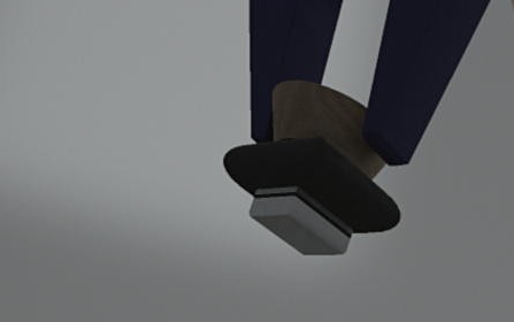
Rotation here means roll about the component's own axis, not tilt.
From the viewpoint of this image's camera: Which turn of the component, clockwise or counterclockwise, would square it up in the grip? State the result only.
Clockwise
